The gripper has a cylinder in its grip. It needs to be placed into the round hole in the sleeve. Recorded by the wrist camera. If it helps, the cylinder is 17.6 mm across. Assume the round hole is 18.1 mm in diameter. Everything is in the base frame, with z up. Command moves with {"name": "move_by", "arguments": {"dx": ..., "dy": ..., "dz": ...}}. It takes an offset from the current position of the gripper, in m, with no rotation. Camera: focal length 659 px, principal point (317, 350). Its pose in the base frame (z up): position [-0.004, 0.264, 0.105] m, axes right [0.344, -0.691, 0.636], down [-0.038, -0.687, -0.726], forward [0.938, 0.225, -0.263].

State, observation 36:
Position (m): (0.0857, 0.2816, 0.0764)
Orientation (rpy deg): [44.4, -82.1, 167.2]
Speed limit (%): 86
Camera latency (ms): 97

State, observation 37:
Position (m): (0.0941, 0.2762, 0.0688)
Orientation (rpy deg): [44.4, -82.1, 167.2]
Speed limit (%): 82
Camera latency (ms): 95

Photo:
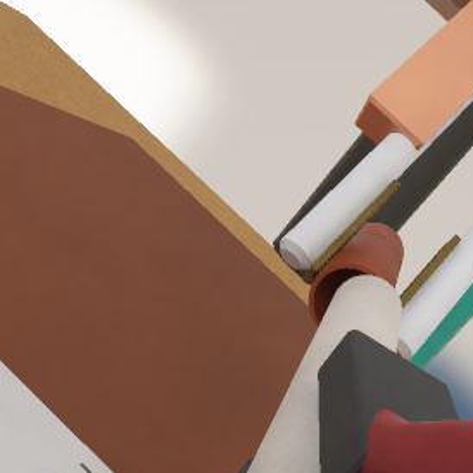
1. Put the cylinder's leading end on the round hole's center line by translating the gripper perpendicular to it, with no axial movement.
{"name": "move_by", "arguments": {"dx": -0.0012, "dy": 0.0043, "dz": -0.0020}}
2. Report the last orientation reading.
[44.4, -82.1, 167.2]
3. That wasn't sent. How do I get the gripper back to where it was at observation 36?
{"name": "move_by", "arguments": {"dx": -0.0084, "dy": 0.0054, "dz": 0.0076}}
